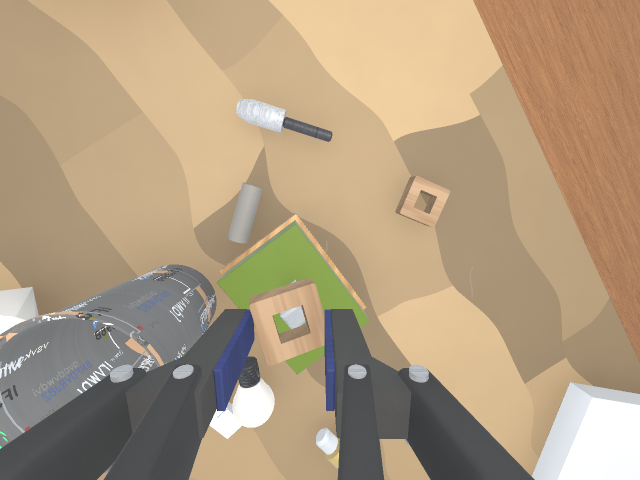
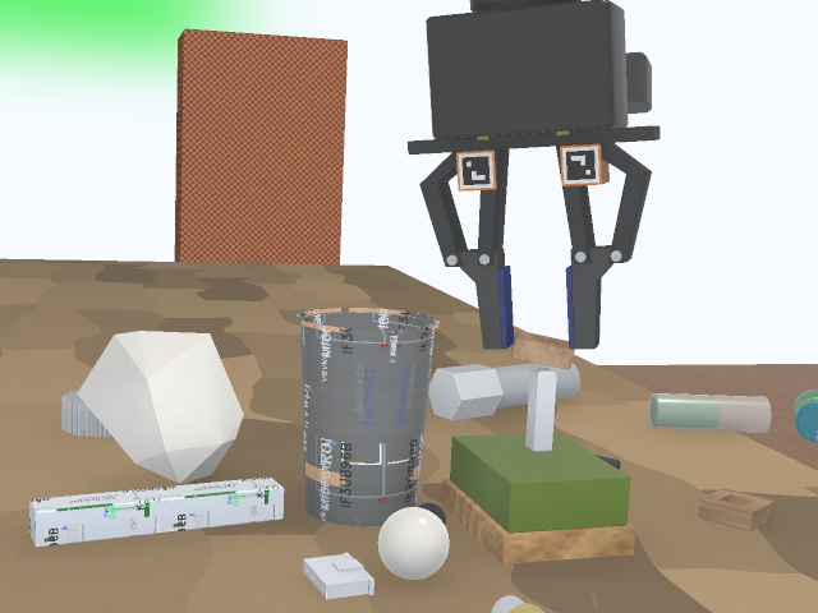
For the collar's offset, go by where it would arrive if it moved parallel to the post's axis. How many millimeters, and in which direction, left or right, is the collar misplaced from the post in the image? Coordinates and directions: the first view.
3 mm, left
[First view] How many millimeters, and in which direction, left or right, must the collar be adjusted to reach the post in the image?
3 mm, right
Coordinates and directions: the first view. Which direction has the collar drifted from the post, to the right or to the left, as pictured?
It has drifted to the left.
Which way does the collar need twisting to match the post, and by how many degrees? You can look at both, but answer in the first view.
Counterclockwise, 22°
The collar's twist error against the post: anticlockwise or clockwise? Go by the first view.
The twist error is clockwise.
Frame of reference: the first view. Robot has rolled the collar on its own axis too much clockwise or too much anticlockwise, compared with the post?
clockwise
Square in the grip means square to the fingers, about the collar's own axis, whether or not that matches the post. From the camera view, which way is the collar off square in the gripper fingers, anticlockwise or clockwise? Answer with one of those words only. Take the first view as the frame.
anticlockwise
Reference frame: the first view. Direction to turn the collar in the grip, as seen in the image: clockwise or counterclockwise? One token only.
clockwise
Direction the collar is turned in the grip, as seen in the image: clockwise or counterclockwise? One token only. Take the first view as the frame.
counterclockwise
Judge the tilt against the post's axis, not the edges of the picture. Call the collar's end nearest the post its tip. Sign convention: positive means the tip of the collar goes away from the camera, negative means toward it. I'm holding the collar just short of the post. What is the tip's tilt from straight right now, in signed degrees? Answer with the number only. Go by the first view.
3
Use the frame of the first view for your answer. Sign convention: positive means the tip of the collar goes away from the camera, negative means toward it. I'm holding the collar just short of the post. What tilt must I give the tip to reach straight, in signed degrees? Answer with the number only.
-3
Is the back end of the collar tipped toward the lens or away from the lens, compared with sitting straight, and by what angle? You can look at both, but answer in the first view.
Toward the lens, 3°
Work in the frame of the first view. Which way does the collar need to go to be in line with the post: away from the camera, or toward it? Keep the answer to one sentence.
It needs to go away from the camera.
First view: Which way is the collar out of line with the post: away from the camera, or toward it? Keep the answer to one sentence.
It is out of line toward the camera.
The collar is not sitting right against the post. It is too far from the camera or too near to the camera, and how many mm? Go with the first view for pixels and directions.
Too near to the camera, by 3 mm.
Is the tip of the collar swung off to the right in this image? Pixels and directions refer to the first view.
No.
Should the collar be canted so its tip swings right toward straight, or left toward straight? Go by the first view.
Right
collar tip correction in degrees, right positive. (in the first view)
8
